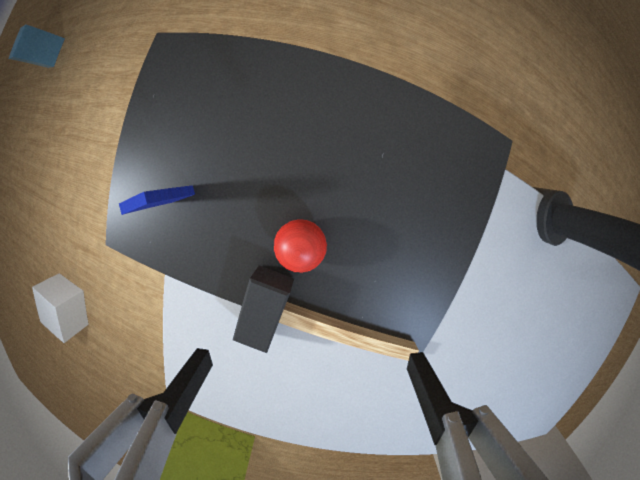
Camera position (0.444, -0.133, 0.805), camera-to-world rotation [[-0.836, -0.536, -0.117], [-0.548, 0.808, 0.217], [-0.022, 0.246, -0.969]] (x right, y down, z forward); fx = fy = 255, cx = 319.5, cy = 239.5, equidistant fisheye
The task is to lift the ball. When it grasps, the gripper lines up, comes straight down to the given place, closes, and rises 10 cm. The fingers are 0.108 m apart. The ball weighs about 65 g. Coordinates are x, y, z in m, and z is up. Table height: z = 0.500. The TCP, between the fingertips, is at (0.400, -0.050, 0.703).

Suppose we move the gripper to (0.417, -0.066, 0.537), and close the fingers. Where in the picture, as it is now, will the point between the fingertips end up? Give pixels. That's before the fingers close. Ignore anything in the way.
(312, 242)

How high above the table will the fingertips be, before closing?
0.037 m

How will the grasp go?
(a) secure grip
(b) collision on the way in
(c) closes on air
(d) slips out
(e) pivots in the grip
a
